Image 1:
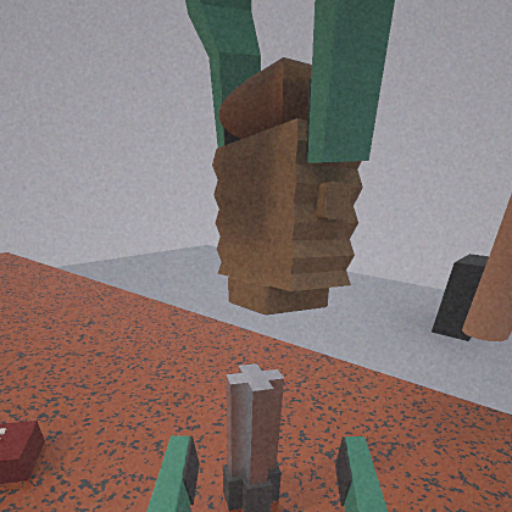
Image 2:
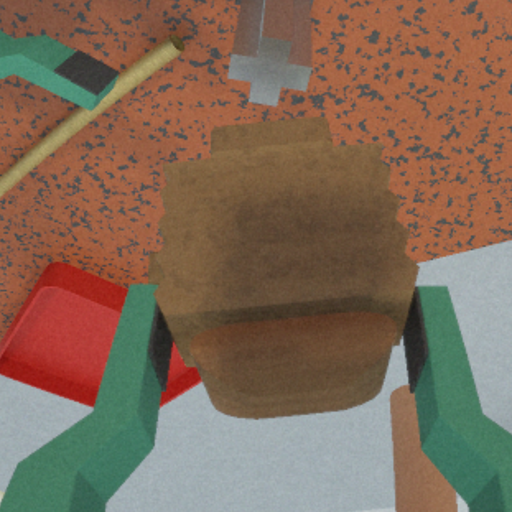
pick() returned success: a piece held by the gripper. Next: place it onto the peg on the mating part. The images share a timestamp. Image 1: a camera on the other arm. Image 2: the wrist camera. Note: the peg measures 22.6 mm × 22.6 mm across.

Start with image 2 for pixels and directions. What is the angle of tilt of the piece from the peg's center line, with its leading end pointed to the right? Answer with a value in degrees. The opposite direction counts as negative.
-6

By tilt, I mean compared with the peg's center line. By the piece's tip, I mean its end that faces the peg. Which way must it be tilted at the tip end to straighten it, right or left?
right

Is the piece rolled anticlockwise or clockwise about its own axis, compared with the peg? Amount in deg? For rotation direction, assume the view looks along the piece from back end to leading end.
14° anticlockwise

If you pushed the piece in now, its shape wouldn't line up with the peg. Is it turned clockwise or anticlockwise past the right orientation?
It's turned anticlockwise past it.

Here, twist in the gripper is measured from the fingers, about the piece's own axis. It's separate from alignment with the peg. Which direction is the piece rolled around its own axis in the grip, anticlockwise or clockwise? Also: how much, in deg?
2° anticlockwise

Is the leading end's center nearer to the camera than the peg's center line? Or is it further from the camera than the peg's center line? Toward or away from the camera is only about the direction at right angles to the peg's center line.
Further
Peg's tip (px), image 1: [255, 376]
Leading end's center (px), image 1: [276, 304]
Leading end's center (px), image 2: [272, 163]
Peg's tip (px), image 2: [269, 72]
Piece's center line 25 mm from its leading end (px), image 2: [281, 239]
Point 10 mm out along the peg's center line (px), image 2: [267, 93]
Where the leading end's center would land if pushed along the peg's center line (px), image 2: [276, 99]
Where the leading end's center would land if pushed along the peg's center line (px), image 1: [272, 370]

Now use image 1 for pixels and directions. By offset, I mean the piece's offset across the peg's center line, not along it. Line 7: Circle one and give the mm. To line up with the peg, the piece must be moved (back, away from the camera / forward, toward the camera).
Forward, toward the camera, 6 mm

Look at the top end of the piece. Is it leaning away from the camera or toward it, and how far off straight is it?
Away from the camera, 6 degrees

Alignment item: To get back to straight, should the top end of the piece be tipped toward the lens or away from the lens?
The top end should be tipped 6° toward the lens.
